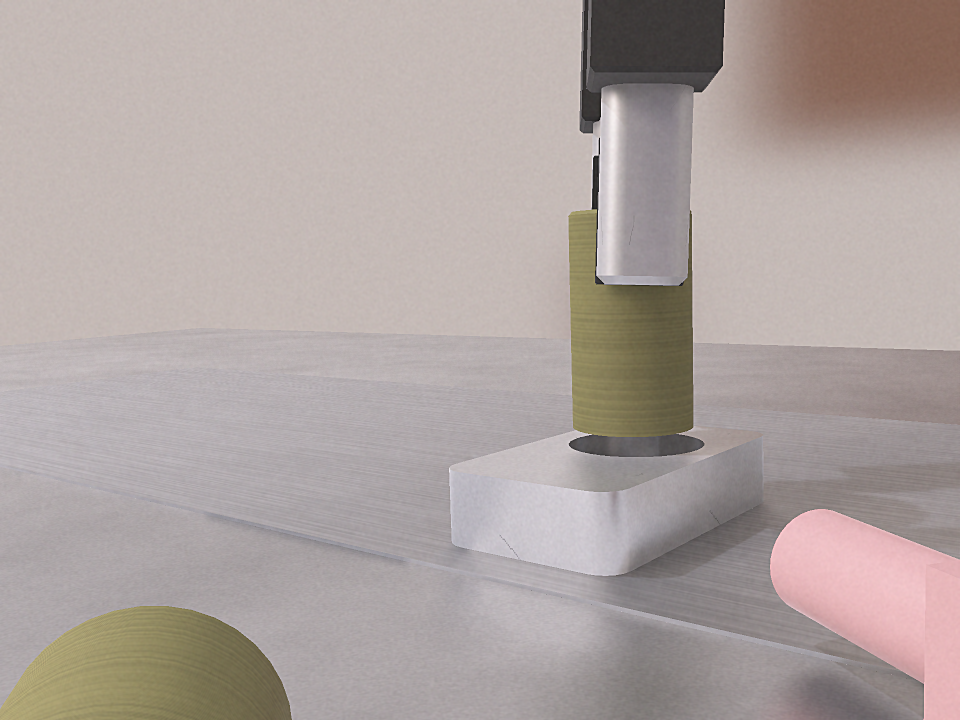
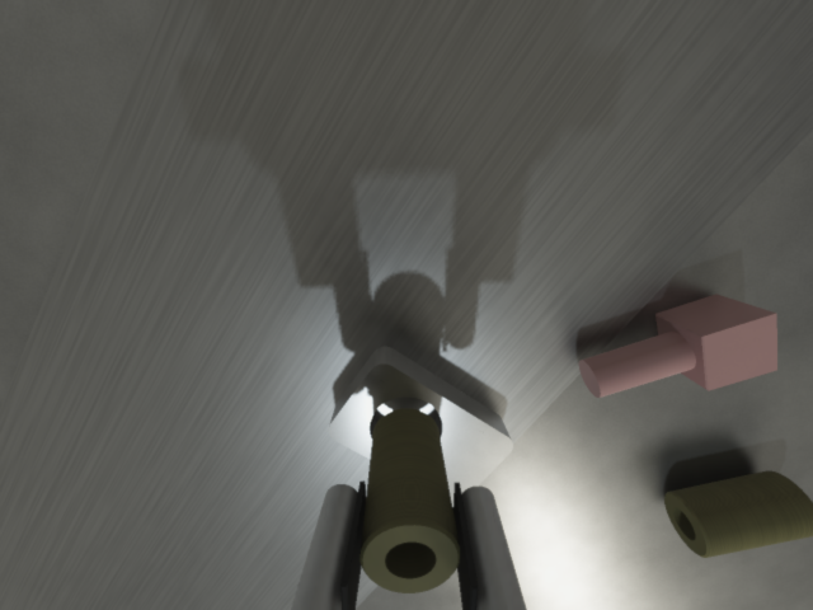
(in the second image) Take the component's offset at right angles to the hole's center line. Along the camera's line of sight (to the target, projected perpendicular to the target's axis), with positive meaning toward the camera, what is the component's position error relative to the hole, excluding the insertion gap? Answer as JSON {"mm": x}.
{"mm": -0.7}
